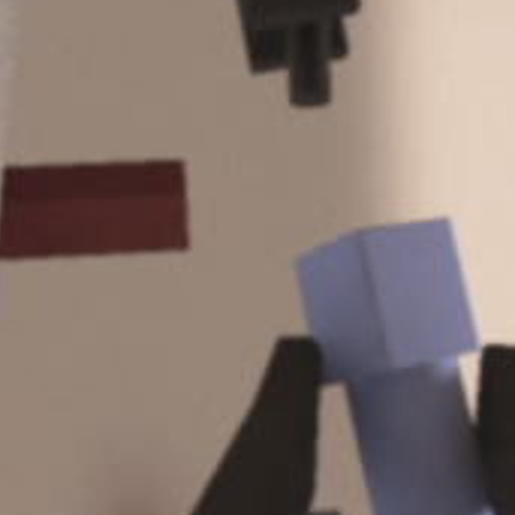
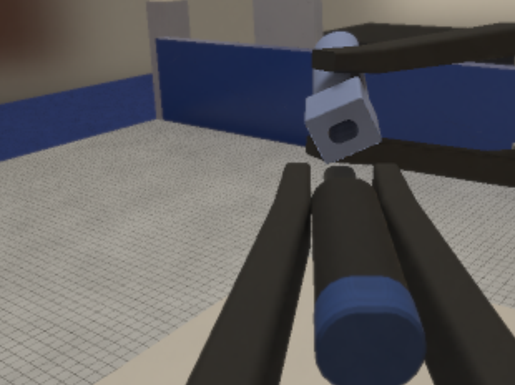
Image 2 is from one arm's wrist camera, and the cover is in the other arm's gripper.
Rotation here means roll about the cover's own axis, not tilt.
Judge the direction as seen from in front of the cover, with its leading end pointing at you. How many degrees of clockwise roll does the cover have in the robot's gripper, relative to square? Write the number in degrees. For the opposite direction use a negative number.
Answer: -29
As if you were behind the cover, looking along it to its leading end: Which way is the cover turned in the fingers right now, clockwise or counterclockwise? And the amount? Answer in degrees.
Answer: 29° clockwise
